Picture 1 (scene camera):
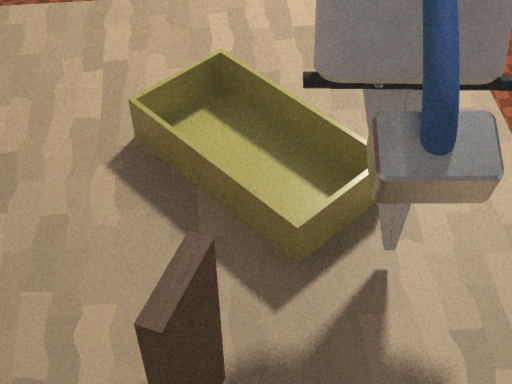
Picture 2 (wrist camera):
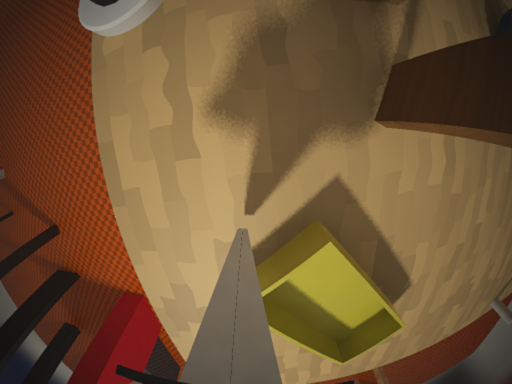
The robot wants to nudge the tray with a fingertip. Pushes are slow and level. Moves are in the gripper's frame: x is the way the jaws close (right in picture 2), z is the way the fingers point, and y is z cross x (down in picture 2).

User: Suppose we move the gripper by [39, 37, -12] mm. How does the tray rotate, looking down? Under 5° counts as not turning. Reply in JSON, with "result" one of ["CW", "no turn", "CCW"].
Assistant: {"result": "no turn"}

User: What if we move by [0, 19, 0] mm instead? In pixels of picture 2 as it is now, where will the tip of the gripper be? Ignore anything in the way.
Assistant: [243, 247]

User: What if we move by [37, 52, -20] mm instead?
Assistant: [286, 289]
